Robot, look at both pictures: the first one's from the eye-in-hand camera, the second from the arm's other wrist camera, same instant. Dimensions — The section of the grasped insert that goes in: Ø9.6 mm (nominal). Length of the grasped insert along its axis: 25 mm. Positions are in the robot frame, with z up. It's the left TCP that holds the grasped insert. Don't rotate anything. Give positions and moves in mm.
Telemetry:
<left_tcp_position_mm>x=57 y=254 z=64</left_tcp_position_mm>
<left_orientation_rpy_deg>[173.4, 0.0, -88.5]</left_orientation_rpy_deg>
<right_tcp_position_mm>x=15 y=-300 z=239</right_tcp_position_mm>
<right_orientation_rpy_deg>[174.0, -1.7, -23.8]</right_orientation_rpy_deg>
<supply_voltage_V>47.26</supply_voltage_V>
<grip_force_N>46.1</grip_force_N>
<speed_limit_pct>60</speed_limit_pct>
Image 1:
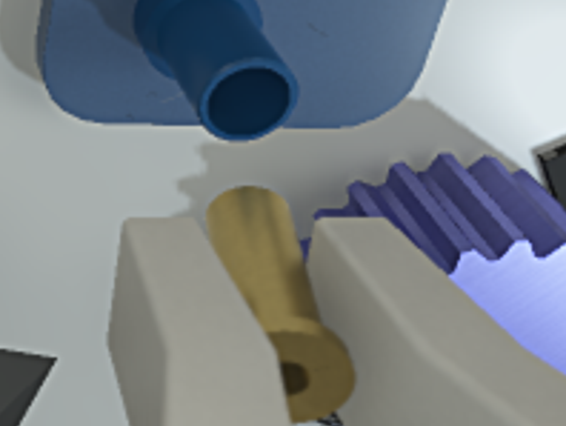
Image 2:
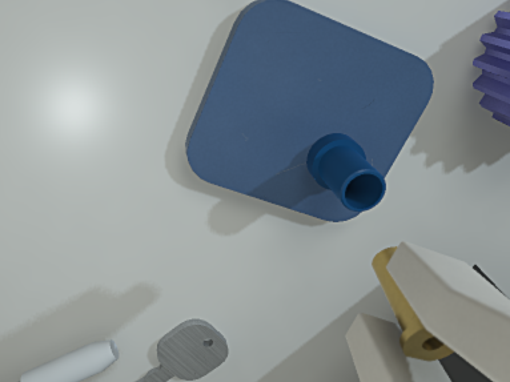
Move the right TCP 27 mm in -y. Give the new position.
x=15 y=-327 z=239

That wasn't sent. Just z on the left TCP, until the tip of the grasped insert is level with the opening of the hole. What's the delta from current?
x=0 y=0 z=-23

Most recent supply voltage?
47.26 V
